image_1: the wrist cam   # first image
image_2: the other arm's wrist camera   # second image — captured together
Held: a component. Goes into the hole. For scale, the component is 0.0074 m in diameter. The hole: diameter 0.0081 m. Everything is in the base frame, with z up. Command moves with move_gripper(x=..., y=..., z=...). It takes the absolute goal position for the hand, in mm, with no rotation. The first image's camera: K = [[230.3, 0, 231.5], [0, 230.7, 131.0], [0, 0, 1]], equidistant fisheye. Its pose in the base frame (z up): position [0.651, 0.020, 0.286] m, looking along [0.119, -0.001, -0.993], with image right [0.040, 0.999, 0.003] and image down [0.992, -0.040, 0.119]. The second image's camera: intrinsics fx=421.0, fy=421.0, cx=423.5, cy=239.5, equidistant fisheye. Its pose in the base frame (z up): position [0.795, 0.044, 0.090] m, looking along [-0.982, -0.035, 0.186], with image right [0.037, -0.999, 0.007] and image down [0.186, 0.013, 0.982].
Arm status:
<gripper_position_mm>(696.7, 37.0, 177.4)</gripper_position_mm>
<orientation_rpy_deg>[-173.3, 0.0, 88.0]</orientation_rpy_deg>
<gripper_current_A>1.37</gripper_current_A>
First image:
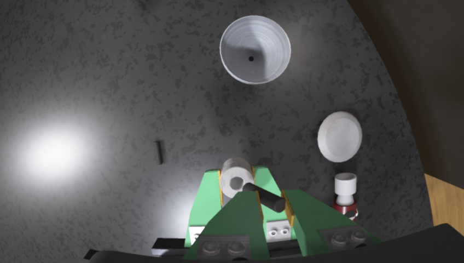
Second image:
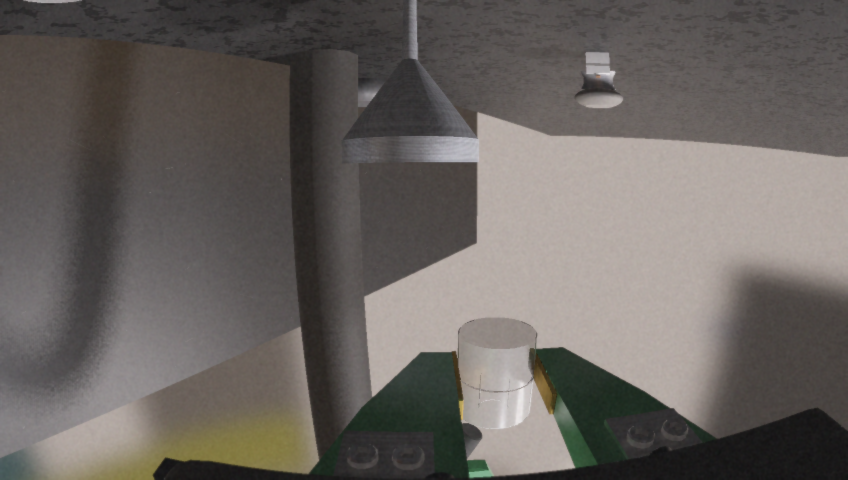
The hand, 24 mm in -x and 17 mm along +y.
move_gripper(x=672.7, y=54.0, z=177.4)
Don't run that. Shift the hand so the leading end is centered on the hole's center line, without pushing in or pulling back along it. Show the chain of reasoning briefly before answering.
Now at (696.7, 37.0, 177.4)
Move by (-1.0, -5.8, 0.0)
x: 696.7 - 1.0 = 695.7
y: 37.0 - 5.8 = 31.2
z: 177.4 + 0.0 = 177.4
So: move_gripper(x=695.7, y=31.2, z=177.4)
